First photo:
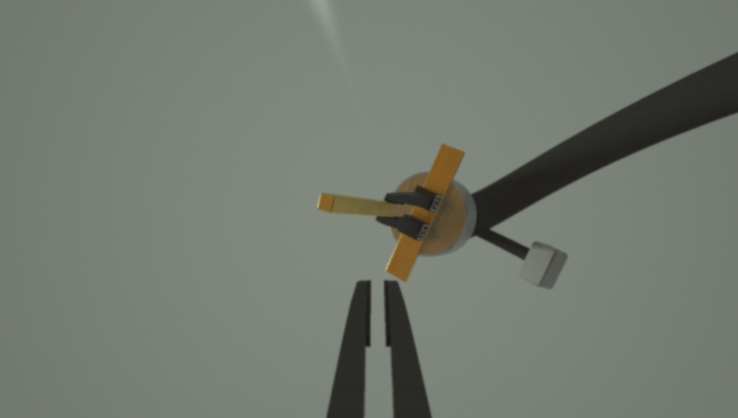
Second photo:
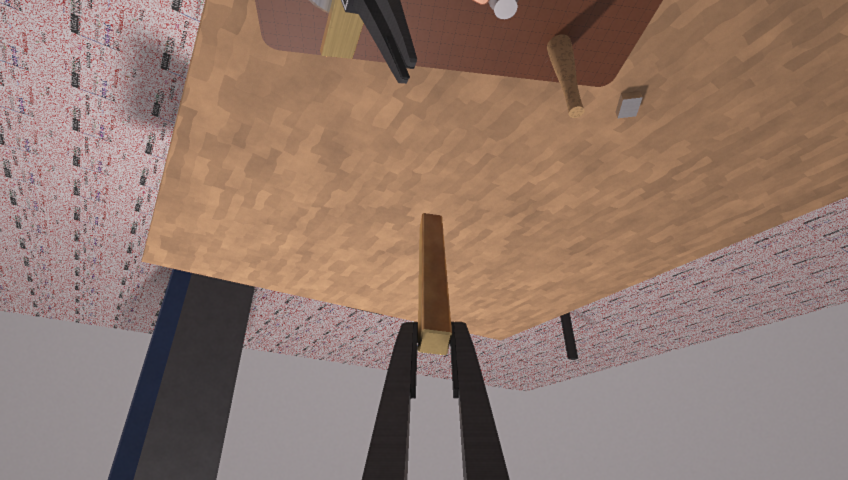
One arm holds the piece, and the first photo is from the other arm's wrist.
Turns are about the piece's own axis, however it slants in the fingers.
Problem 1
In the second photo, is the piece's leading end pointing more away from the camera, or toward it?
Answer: away
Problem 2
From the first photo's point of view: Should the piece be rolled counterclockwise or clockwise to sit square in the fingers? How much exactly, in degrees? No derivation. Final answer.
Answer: 10° clockwise
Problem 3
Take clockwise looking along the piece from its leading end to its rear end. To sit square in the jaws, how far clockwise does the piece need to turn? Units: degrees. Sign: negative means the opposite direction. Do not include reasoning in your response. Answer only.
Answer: +10
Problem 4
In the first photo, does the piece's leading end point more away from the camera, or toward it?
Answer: toward
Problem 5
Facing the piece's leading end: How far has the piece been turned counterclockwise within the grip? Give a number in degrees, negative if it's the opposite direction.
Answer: +10
